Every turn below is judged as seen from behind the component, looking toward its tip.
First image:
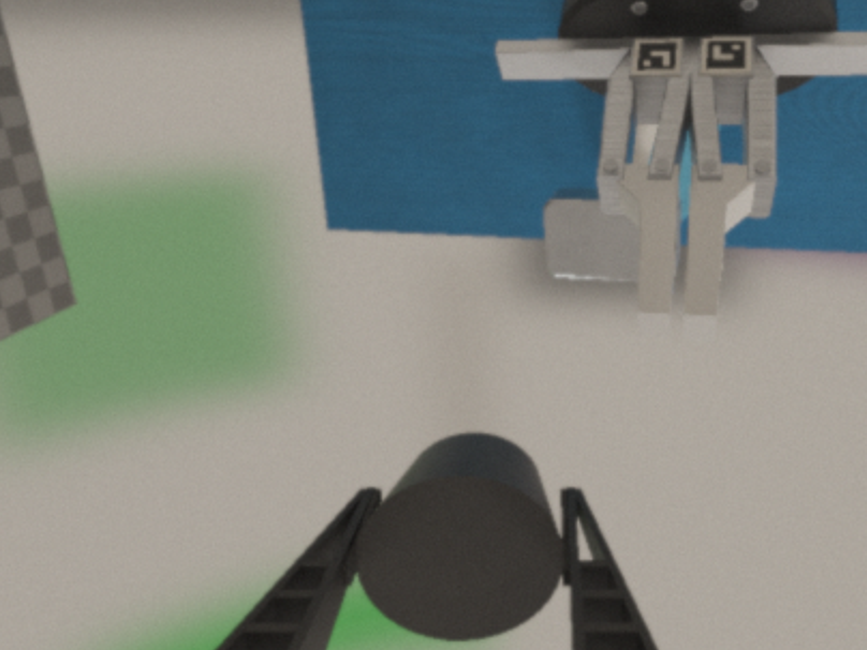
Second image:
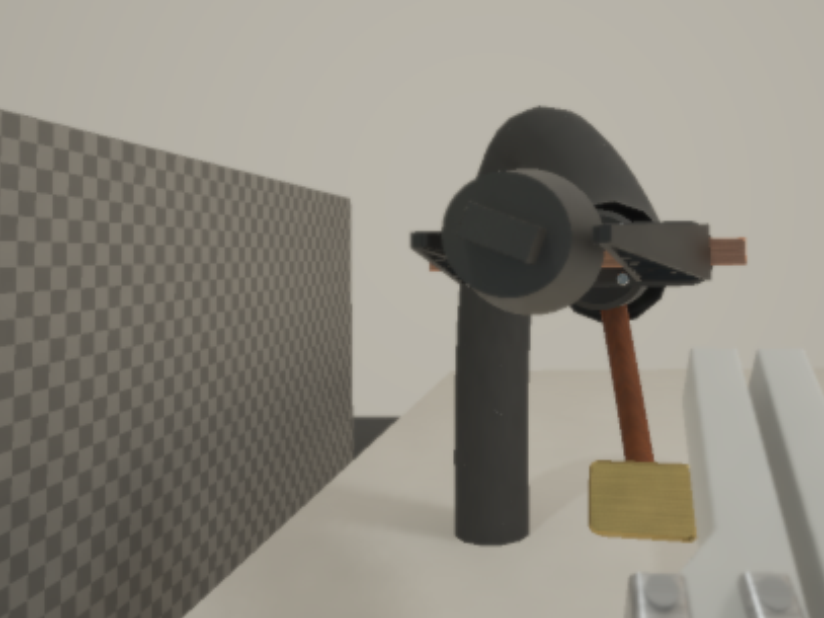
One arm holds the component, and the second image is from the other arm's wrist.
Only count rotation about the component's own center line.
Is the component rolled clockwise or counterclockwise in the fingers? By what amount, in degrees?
21 deg counterclockwise
